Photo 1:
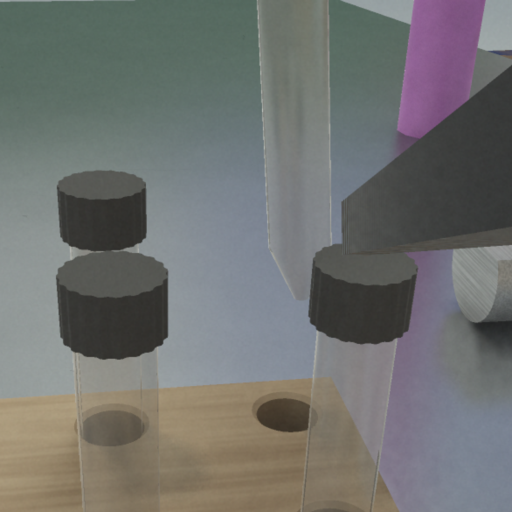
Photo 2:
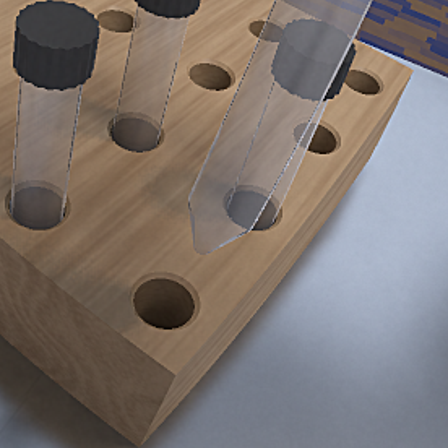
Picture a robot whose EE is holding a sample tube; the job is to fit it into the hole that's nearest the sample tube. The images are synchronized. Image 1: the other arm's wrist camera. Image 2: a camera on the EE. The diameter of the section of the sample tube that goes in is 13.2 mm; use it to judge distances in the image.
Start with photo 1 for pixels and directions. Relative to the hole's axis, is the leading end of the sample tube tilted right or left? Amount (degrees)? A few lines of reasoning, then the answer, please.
Leading end at (301, 297)
50 mm back along its center line: (294, 58)
If it were straight, that would be at (320, 59)
The difference has a component of 26.0 px left
At about 5.28 px/mm, that's 26.0 / 5.28 = 4.9 mm
Its top leans asin(4.9 / 50) = 6° that way, so its leading end points right
Answer: right, 6 degrees
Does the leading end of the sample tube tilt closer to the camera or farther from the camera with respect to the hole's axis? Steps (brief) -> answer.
If it were straight, the sample tube would be seen about 64° from end-on
It's seen about 65° from end-on
Its top leans 65 - 64 = 1° farther from the camera, so its leading end points closer to the camera
Answer: closer
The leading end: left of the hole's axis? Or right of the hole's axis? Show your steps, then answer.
Leading end at (301, 297), hole at (287, 411)
Gap along the axis ≈ 26.6 mm
Pushed straight in, it lands at (293, 400)
Its miss has a component of 5.0 px right
Scale that way ≈ 4.37 px/mm
Offset = 5.0 / 4.37 = 1.1 mm
Answer: right
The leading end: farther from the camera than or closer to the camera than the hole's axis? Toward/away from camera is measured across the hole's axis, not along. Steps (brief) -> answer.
Photo 1: leading end at (301, 297), hole at (287, 411)
Photo 2: leading end at (201, 248), hole at (165, 300)
Let g be the gap along the axis, d the offset away from photo 1's camera, and s the offset to the right in photo 1
s ≈ 1.2 mm
In photo 1 it looks 24.7 mm out along the axis: 0.83 g + 0.56 d = 24.7
In photo 2 it looks 12.0 mm out along the axis: 0.57 g - 0.48 d - 0.67 s = 12.0
Solving: g = 26.5 mm, d = 4.8 mm
Answer: farther
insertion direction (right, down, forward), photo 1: [-0.05, 0.87, 0.49]
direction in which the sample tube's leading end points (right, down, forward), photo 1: [0.05, 0.89, 0.45]
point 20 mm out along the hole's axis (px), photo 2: (184, 249)
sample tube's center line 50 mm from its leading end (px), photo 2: (304, 39)
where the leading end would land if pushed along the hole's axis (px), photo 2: (173, 317)
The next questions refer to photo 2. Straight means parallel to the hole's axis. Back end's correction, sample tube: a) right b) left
b
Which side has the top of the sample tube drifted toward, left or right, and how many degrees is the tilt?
Right, 5°
